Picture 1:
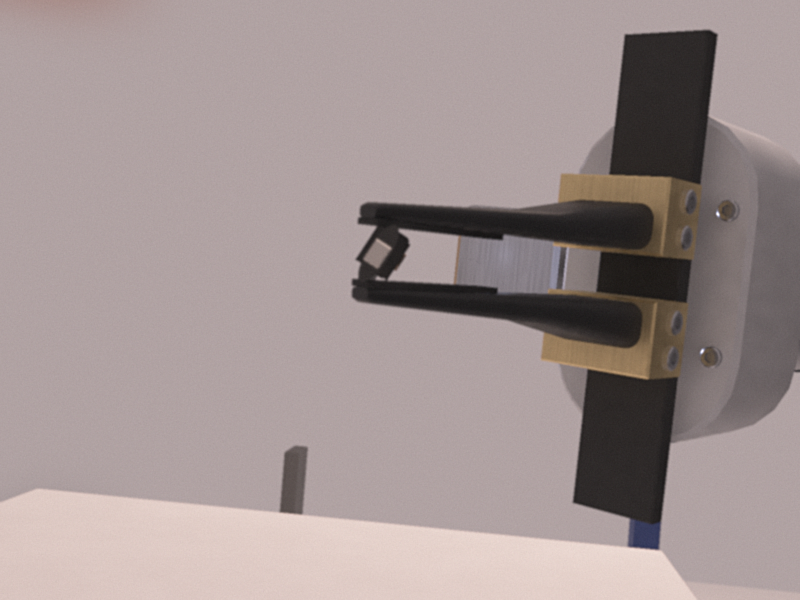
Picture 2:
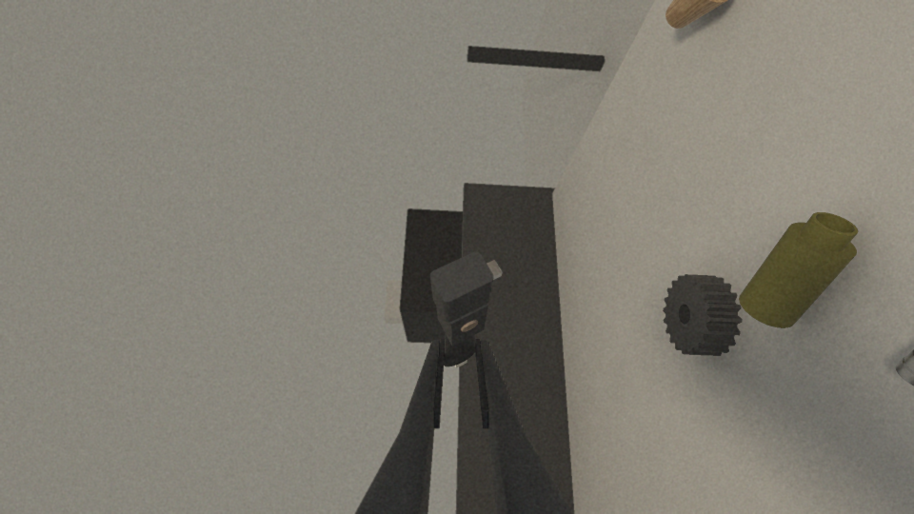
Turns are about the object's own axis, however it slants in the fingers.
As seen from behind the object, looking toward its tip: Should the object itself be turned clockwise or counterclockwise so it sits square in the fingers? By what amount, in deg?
27.6° clockwise
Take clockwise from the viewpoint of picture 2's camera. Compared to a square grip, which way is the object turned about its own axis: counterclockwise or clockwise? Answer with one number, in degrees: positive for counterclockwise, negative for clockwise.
+27.6
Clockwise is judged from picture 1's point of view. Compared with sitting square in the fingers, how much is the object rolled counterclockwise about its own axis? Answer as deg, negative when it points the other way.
-27.6
